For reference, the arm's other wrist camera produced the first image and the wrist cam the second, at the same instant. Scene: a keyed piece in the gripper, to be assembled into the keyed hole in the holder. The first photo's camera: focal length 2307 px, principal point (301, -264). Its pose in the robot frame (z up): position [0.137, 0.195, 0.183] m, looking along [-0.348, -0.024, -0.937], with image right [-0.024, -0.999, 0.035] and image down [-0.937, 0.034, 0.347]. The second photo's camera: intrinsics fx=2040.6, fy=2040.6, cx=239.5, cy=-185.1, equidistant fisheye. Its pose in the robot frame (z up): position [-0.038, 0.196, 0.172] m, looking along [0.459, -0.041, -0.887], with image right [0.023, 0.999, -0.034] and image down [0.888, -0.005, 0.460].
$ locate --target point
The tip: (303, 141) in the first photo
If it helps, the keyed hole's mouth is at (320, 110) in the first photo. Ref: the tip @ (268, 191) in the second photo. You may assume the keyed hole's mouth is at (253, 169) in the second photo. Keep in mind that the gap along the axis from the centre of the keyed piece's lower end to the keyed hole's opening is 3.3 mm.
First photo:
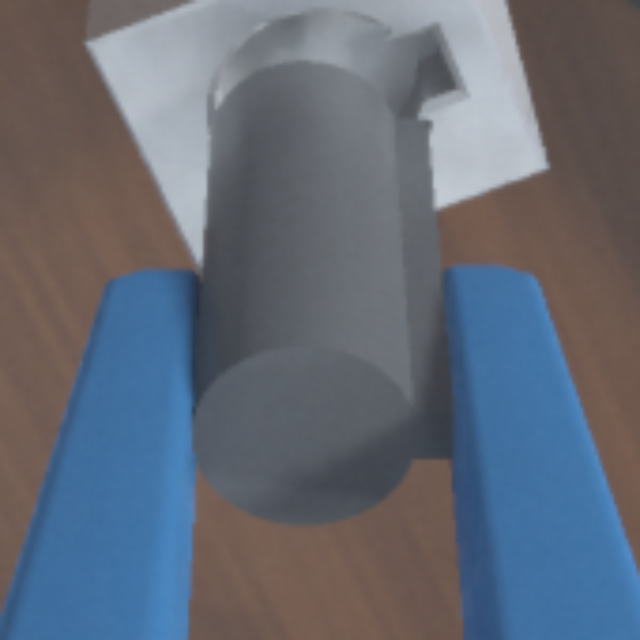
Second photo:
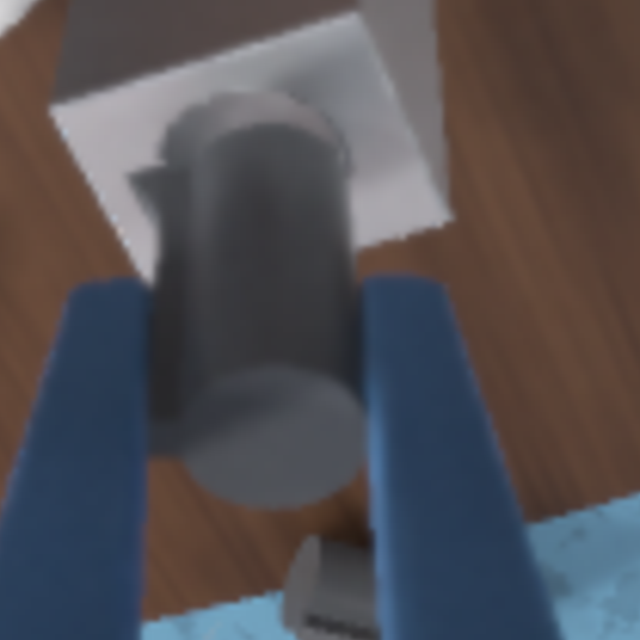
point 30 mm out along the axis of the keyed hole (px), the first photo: (343, 379)
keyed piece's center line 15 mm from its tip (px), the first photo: (303, 280)
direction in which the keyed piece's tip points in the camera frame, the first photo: [0.00, -0.40, 0.91]
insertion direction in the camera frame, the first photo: [-0.03, -0.35, 0.94]
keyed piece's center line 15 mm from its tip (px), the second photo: (271, 310)
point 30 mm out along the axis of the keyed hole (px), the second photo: (240, 440)
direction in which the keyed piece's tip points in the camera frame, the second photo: [0.00, -0.40, 0.91]
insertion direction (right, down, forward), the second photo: [0.03, -0.46, 0.89]
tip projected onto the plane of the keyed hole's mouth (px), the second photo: (269, 165)
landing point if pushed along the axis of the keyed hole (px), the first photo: (301, 116)
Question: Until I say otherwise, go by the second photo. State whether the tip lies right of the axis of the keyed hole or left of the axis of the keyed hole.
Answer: right
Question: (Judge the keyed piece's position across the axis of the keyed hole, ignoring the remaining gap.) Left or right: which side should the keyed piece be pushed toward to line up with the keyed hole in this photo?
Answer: left
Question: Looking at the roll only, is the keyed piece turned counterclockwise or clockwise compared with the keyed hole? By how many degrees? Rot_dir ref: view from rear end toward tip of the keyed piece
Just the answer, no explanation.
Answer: 21 deg clockwise
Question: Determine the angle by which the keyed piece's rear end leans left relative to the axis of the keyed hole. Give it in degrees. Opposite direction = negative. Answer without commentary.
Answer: -2
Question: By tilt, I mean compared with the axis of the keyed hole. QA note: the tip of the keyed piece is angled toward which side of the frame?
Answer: Left
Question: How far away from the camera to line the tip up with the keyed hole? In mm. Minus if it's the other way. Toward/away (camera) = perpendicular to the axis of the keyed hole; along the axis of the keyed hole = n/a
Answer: 0.5
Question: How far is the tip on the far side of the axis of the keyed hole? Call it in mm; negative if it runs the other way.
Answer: -0.5
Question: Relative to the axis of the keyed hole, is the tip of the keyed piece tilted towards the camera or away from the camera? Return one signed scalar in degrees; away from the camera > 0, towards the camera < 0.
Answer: 4
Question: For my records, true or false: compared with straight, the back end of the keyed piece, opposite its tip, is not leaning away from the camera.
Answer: True
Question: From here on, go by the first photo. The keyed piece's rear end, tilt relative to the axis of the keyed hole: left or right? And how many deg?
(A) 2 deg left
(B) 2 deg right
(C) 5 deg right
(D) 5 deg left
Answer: A
